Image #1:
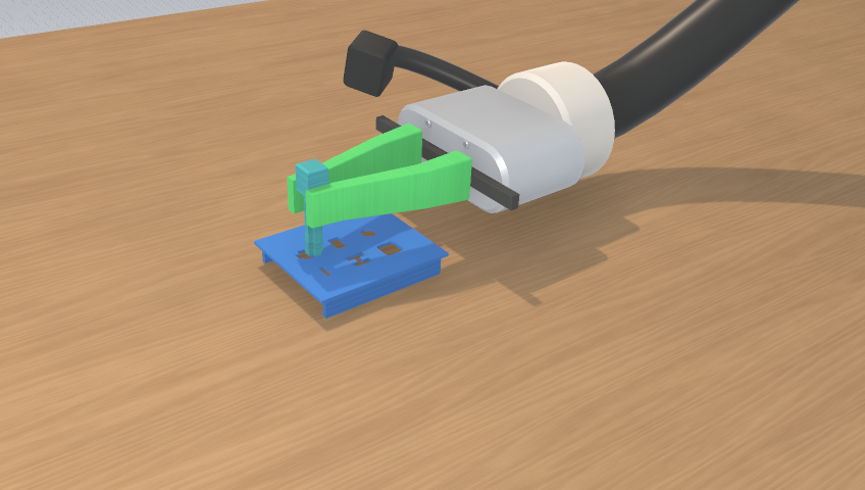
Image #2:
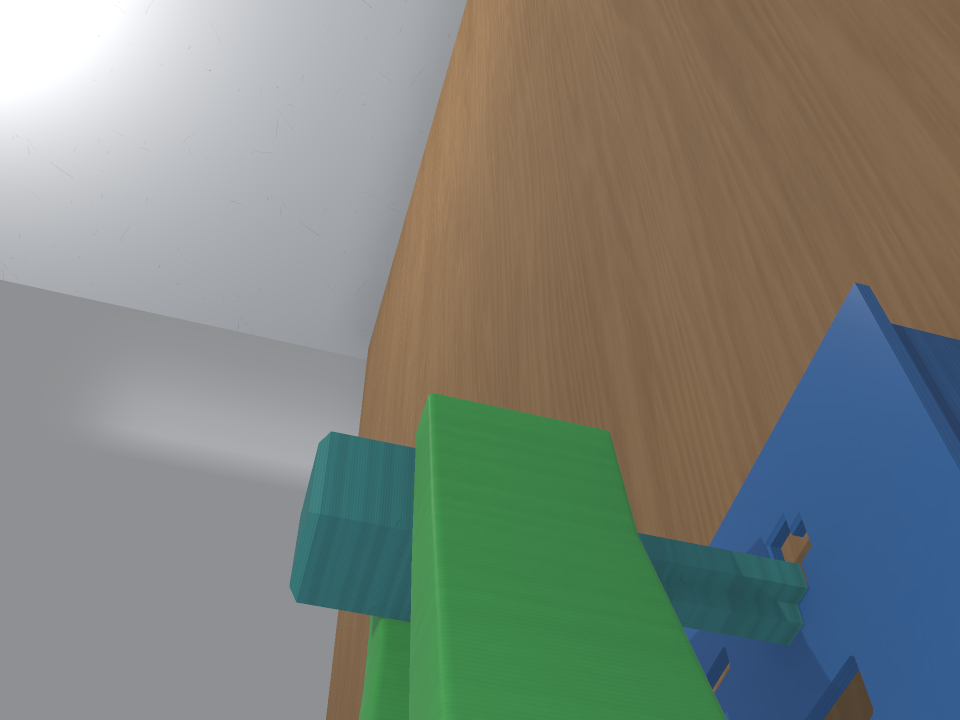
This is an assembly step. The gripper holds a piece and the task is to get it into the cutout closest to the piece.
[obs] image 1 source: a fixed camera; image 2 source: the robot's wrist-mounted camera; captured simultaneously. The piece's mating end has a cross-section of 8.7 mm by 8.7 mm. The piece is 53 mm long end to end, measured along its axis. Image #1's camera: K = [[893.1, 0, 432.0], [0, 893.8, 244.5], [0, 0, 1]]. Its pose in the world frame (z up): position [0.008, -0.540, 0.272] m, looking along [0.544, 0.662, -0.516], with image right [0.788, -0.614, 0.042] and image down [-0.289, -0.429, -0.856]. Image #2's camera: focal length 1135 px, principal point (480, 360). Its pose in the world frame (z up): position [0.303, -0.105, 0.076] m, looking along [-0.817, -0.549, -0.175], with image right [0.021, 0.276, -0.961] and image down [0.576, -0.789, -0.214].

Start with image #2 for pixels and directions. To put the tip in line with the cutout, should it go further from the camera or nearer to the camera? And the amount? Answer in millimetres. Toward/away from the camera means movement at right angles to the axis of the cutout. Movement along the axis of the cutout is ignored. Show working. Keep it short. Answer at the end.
Image #2: tip at (786, 603), cutout at (784, 562)
Image #1: tip at (314, 252), cutout at (305, 253)
Let g be the gap along the axis, d the offset away from image #2's camera, and s the offset downward in image #2
s ≈ 4.3 mm
In image #2 it looks -0.9 mm out along the axis: 0.89 g + 0.45 d - 0.01 s = -0.9
In image #1 it looks 0.6 mm out along the axis: 0.85 g - 0.5 d - 0.16 s = 0.6
Solving: g = 0.2 mm, d = -2.3 mm
Final answer: Further, 2.3 mm
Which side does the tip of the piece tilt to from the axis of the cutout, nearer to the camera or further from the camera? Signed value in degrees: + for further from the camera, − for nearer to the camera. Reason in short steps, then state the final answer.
If it were straight, the piece would be seen about 63° from end-on
It's seen about 63° from end-on
Its rear end leans 63 - 63 = 0°
Final answer: 0
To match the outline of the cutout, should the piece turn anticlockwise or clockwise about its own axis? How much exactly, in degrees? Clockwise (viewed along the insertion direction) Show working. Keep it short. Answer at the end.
Across its tip, its midline runs from (770, 630) to (803, 575)
Matched to the cutout, that would run from (770, 630) to (803, 575)
So it's rolled about 0°
Final answer: 0°
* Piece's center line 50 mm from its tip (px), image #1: (312, 169)
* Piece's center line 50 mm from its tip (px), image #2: (330, 518)
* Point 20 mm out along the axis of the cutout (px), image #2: (614, 528)
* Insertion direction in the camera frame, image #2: [0.96, 0.21, 0.18]
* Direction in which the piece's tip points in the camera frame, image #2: [0.96, 0.21, 0.17]
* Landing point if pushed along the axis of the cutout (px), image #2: (788, 604)
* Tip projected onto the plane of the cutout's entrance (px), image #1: (314, 252)
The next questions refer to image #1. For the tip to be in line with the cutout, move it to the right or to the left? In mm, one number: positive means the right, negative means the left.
-4.8
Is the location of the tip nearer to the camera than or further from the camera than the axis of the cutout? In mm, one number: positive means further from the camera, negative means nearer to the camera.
0.8
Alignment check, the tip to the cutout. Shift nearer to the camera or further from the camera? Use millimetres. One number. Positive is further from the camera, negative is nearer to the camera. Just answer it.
-0.8
